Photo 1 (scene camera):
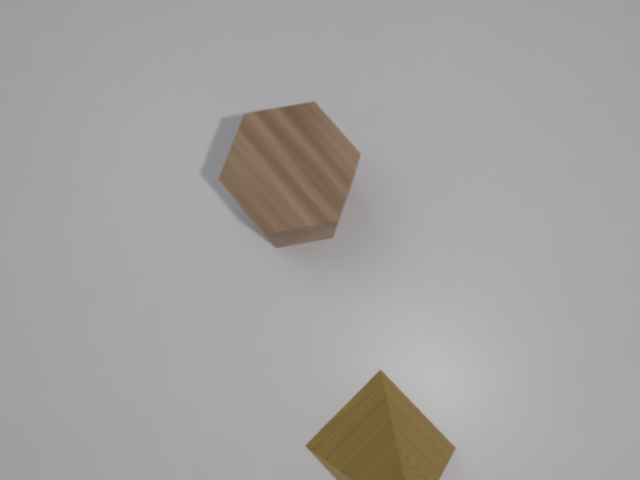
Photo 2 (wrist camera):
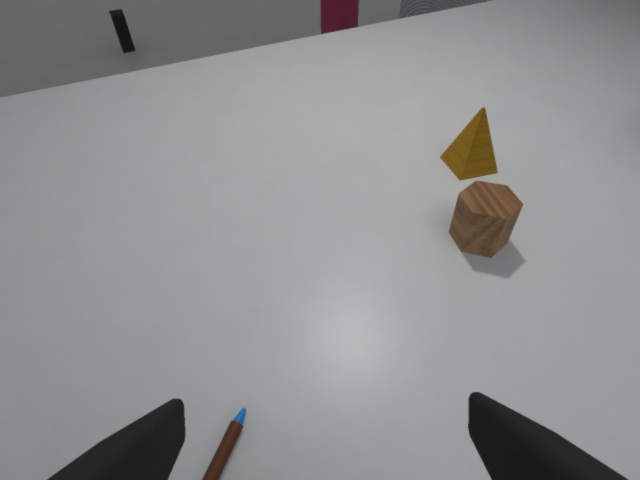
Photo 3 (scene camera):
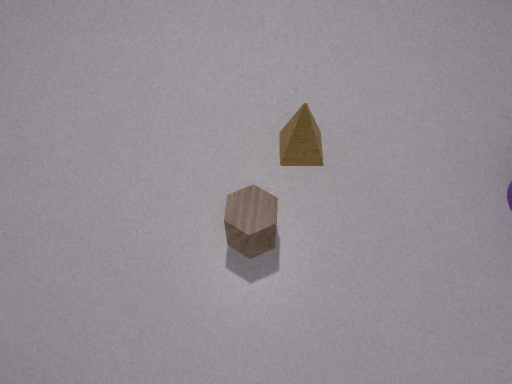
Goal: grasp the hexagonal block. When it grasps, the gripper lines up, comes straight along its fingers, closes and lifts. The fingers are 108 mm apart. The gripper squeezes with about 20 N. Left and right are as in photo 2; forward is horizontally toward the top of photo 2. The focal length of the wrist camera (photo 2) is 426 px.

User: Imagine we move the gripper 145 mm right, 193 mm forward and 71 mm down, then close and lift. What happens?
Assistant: It's held firmly, and lifts cleanly.

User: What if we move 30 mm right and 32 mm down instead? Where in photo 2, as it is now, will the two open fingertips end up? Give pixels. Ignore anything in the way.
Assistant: [270, 448] and [520, 443]

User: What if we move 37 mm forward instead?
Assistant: [203, 336] and [447, 330]

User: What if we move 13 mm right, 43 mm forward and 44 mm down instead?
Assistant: [248, 371] and [453, 366]
